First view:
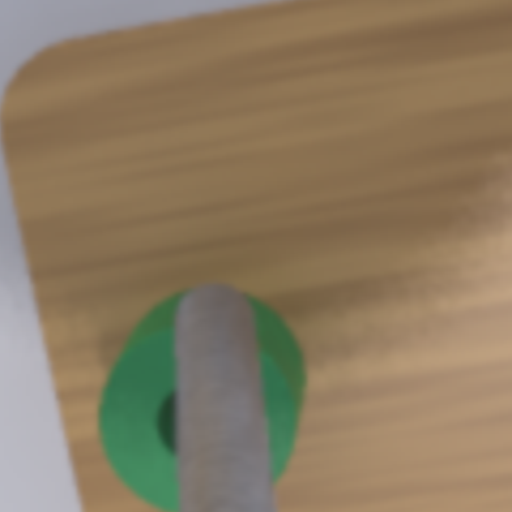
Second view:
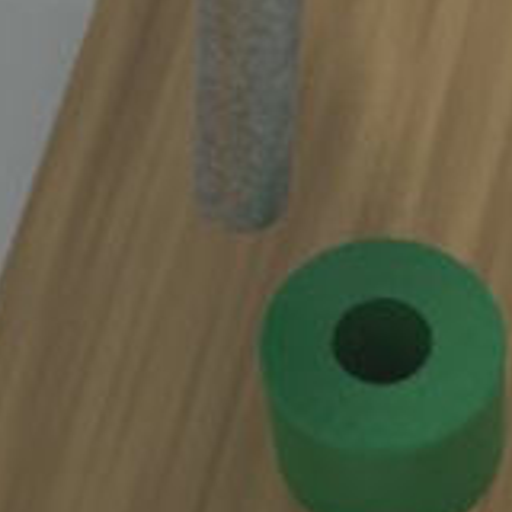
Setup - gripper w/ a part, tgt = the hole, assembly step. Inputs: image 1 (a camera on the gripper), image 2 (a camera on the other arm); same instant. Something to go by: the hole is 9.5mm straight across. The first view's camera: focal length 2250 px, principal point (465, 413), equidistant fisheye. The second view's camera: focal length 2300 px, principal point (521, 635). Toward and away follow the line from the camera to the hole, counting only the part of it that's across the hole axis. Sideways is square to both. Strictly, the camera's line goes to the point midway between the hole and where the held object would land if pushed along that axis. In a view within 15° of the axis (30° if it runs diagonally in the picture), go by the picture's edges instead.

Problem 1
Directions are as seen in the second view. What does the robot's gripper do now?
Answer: Tilt the part's tail end 7° left and 4° towards the camera, pivoting on its tip. Shift the part 11 mm right and 11 mm towards the camera. Then slide it straight in.
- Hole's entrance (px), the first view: (196, 423)
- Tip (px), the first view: (214, 320)
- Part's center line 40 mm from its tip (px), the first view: (224, 462)
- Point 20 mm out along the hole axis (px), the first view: (176, 479)
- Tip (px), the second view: (241, 194)
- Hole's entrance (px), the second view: (382, 340)
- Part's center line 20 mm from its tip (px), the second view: (248, 42)
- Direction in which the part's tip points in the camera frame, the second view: [-0.14, 0.46, 0.87]
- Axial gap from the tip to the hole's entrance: 11 mm
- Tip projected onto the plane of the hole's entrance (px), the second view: (251, 258)
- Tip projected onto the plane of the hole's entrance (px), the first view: (224, 297)
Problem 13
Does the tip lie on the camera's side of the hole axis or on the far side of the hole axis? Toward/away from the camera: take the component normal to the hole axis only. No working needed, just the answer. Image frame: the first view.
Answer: Camera's side
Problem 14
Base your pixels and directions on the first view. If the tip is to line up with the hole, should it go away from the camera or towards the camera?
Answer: Away
